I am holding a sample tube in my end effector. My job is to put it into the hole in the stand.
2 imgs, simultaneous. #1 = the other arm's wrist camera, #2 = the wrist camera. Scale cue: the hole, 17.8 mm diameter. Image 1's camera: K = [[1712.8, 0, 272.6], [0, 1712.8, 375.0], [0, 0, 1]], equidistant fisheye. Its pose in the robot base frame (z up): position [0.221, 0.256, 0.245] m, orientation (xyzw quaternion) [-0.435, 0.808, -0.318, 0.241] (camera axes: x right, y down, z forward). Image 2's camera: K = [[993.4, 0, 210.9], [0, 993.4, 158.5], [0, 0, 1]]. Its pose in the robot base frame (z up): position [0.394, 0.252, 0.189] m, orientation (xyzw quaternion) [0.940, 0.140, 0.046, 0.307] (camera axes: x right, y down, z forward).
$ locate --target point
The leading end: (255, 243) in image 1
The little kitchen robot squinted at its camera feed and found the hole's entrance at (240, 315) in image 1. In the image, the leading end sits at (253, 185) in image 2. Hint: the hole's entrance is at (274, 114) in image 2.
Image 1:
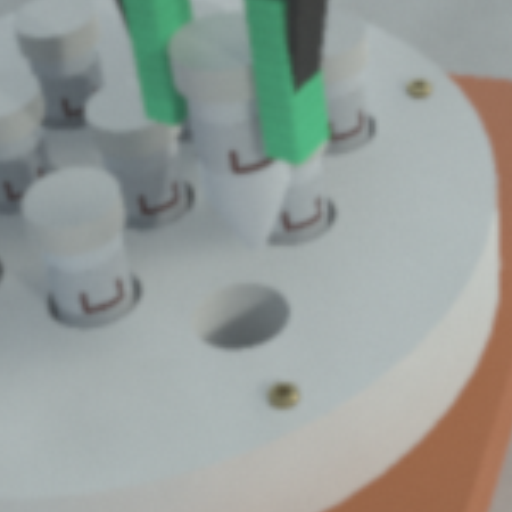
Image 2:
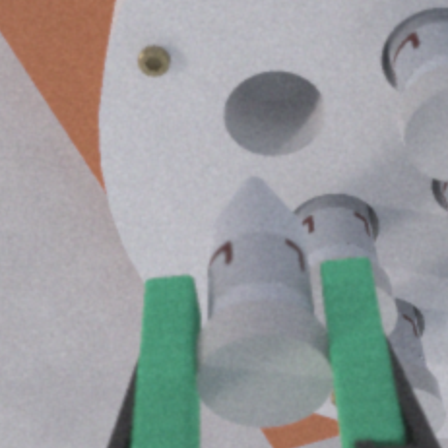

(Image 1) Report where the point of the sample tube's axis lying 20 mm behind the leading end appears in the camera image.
(240, 149)
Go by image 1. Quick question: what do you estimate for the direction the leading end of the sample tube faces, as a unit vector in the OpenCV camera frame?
[0.11, 0.72, 0.68]
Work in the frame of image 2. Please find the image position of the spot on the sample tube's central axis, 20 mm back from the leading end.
(258, 270)
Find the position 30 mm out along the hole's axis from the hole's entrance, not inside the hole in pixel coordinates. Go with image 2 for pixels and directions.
(285, 226)
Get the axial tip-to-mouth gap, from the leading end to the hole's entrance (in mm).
16.9
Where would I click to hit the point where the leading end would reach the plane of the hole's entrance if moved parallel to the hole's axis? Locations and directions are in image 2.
(250, 126)
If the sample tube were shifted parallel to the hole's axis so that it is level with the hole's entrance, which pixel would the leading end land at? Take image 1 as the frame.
(266, 317)
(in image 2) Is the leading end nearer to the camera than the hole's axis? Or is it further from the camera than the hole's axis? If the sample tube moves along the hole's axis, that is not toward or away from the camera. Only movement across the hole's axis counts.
further
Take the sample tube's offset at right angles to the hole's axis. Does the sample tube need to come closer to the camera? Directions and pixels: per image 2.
Yes.
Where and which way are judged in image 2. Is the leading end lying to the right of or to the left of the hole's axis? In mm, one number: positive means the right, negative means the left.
-4.3
